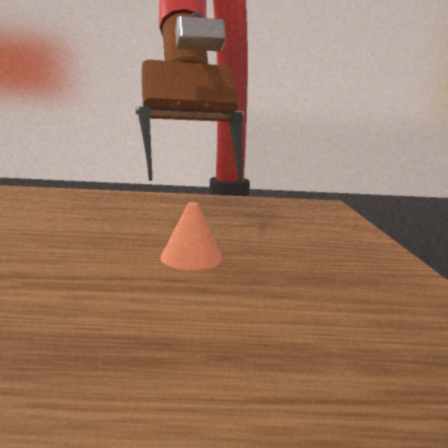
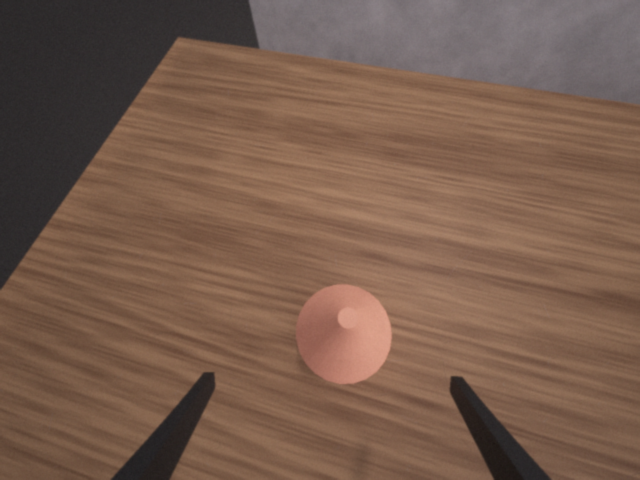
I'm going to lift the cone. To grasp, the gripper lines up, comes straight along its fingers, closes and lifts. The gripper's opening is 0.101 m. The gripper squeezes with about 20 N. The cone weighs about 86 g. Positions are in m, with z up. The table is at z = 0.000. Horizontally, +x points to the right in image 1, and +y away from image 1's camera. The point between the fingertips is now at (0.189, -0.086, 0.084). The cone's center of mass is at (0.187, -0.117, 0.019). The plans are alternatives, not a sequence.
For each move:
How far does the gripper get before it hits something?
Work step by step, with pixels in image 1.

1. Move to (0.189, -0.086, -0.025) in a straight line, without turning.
Path of the gripper's tip: (196, 179) to (194, 267)
Height above the table: 0.084 m to -0.025 m
After 0.083 m, a finger hits the table at (236, 246).
Answer: About 0.083 m

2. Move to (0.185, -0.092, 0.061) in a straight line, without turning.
Path of the gripper's tip: (196, 179) to (193, 200)
Height above the table: 0.084 m to 0.061 m
Nothing is in the way.
Answer: All the way

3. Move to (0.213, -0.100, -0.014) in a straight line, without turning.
Path of the gripper's tip: (196, 179) to (214, 264)
Height above the table: 0.084 m to -0.014 m
After 0.076 m, a finger hits the cone at (167, 244).
Answer: About 0.076 m

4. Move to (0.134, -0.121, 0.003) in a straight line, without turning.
Path of the gripper's tip: (196, 179) to (144, 254)
Height above the table: 0.084 m to 0.003 m
After 0.072 m, a finger hits the cone at (204, 229).
Answer: About 0.072 m
